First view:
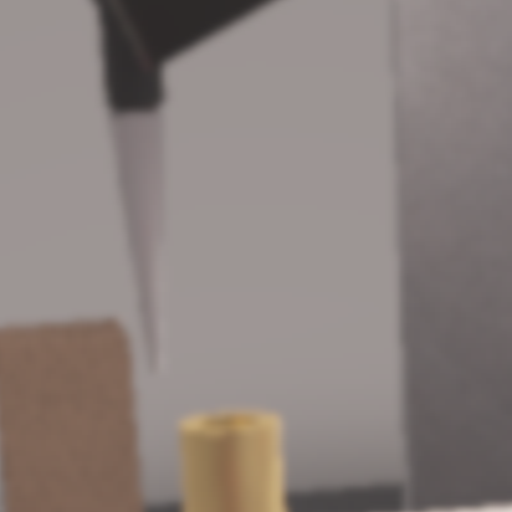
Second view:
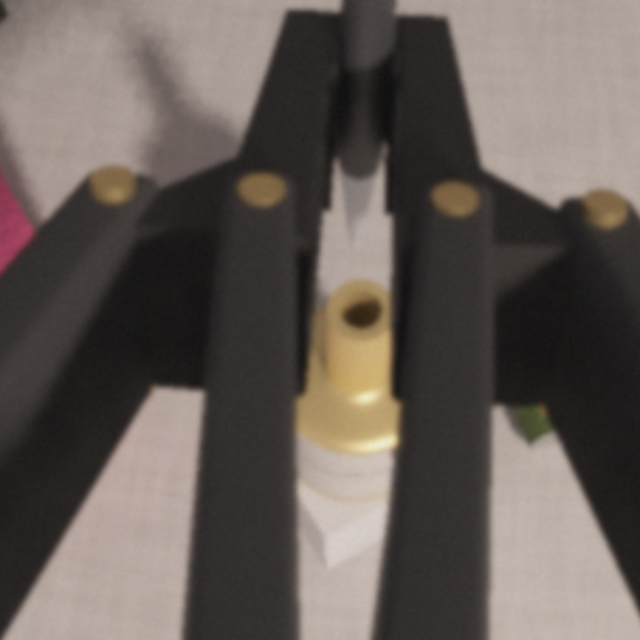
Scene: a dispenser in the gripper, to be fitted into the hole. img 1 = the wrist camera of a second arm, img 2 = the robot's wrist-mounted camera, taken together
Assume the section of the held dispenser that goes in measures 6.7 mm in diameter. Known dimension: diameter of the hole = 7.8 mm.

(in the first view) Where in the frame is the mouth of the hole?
[228, 421]

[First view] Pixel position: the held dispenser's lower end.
[154, 371]

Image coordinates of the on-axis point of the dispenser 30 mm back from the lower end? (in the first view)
[135, 109]

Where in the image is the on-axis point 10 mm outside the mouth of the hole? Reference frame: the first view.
[223, 339]

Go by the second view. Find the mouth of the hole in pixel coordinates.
[361, 309]

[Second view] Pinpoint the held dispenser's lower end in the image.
[354, 247]

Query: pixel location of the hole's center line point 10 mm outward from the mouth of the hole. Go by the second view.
[362, 286]

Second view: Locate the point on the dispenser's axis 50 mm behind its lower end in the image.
[363, 84]

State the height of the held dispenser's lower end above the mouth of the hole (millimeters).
7.1 mm

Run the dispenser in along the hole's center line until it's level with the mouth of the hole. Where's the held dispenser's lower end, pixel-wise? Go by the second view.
[353, 265]

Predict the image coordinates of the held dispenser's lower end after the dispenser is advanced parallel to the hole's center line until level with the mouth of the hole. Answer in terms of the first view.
[159, 430]

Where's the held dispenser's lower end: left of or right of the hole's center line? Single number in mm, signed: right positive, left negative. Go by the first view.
-8.6

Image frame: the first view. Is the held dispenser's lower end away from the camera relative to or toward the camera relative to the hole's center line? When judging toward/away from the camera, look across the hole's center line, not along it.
toward

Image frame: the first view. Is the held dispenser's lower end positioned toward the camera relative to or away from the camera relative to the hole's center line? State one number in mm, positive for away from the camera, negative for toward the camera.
-3.2

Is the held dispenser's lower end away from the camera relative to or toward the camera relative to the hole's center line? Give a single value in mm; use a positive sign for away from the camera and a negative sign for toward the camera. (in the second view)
8.9

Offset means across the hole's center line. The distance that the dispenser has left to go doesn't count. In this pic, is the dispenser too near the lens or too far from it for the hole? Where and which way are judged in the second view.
Too far
